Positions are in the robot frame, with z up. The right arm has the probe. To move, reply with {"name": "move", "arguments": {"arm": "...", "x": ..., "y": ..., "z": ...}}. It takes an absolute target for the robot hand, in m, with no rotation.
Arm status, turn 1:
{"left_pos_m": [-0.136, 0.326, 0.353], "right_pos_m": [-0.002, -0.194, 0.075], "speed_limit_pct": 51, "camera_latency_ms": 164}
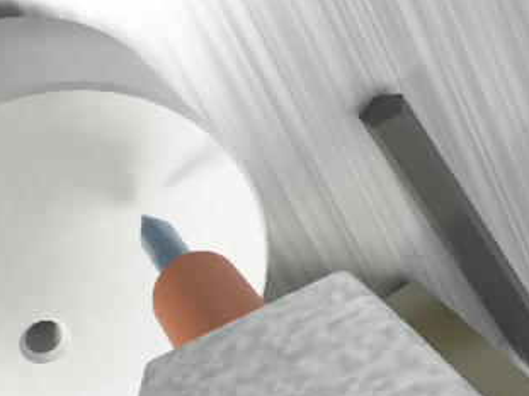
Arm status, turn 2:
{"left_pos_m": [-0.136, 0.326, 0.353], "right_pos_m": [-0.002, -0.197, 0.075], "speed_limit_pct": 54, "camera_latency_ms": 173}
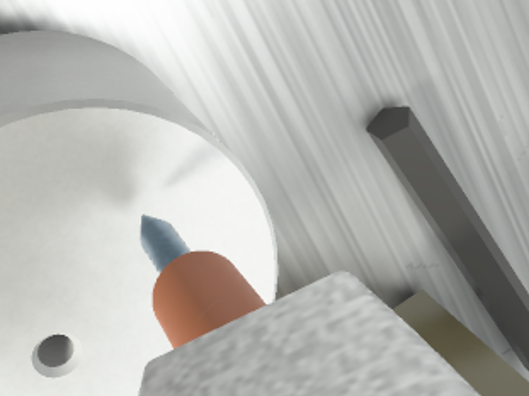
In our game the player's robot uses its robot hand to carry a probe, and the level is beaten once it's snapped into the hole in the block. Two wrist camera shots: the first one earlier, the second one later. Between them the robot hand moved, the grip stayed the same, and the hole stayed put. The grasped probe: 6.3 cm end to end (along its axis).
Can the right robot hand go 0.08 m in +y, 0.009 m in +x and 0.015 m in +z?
{"name": "move", "arguments": {"arm": "right", "x": 0.007, "y": -0.117, "z": 0.090}}
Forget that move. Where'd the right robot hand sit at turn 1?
[-0.002, -0.194, 0.075]
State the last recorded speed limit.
54%
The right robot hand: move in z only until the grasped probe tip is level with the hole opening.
{"name": "move", "arguments": {"arm": "right", "x": -0.002, "y": -0.197, "z": 0.072}}
